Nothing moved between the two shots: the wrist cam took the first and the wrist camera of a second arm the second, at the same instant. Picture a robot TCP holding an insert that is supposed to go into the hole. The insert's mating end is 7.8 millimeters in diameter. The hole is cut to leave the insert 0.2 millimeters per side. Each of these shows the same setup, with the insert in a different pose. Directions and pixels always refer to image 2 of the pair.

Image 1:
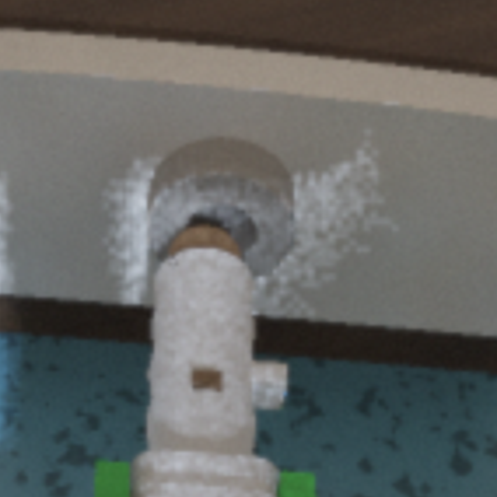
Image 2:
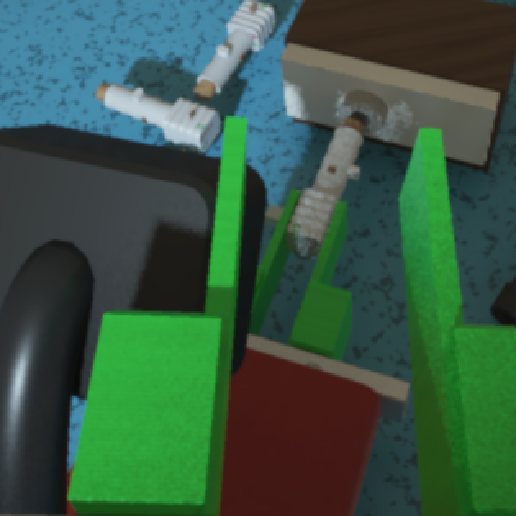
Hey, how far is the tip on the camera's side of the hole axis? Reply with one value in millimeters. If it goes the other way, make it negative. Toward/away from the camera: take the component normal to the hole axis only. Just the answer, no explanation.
-1

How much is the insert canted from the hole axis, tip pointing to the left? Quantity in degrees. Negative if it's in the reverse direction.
0

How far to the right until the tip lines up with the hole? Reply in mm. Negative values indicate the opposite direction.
+2

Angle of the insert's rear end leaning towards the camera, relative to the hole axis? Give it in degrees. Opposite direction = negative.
0
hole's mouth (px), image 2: (360, 119)
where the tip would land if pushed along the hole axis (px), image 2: (356, 118)
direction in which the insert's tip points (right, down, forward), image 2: [0.33, -0.72, 0.61]

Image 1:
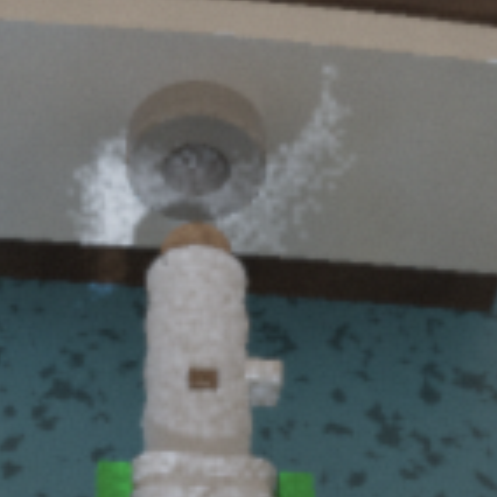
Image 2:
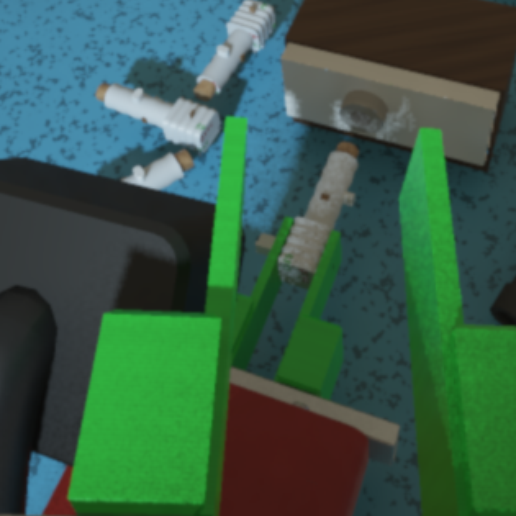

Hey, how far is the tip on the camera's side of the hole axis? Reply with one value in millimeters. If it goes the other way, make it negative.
0

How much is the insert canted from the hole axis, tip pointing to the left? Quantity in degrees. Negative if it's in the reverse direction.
0

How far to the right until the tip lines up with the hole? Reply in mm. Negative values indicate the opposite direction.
0

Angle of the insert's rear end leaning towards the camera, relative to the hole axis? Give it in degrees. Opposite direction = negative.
0
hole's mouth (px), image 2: (360, 119)
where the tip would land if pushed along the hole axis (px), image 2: (360, 118)
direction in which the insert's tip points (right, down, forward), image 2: [0.33, -0.72, 0.61]

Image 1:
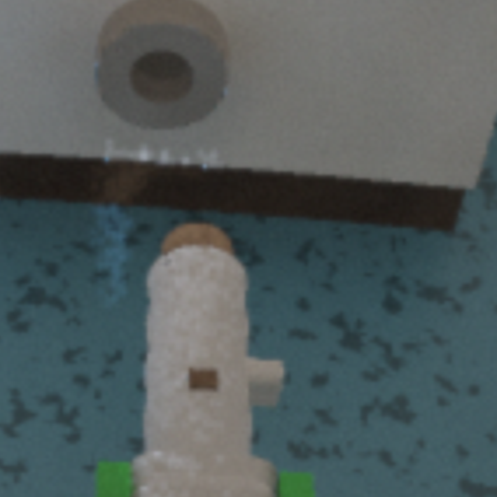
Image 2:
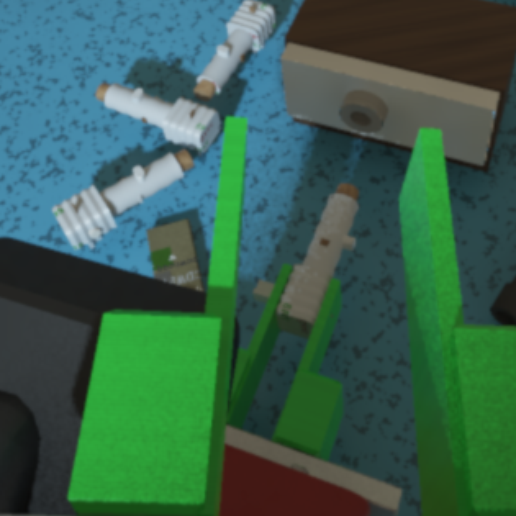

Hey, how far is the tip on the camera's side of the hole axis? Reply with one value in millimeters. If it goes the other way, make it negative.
-2

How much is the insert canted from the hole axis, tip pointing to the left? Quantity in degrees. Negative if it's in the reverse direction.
0

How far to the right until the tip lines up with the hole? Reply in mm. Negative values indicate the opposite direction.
-5

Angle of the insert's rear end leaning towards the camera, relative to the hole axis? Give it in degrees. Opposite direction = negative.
0
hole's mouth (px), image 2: (360, 119)
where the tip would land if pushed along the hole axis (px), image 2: (372, 127)
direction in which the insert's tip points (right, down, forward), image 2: [0.33, -0.72, 0.61]

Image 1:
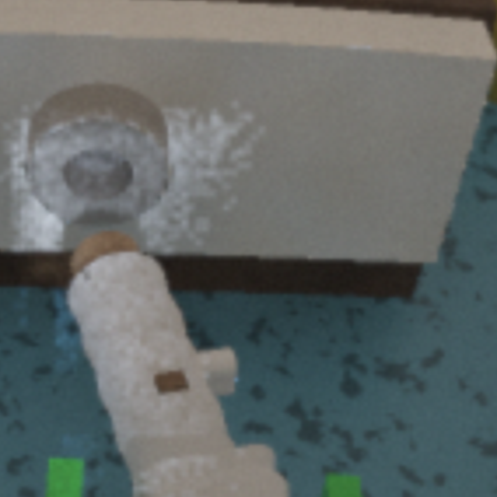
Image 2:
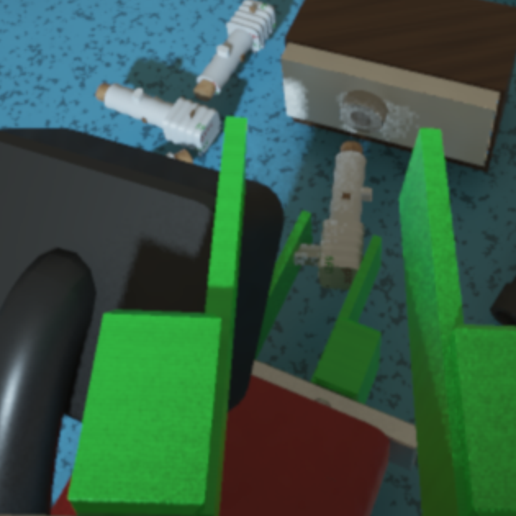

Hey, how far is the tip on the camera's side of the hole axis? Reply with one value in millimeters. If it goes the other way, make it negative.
-1

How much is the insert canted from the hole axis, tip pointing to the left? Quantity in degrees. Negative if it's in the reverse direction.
+13

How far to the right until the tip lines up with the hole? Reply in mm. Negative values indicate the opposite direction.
-1

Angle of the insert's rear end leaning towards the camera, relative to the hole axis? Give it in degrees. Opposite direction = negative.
+6
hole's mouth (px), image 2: (360, 119)
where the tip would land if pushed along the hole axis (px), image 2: (362, 121)
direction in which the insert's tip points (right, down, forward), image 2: [0.10, -0.72, 0.68]
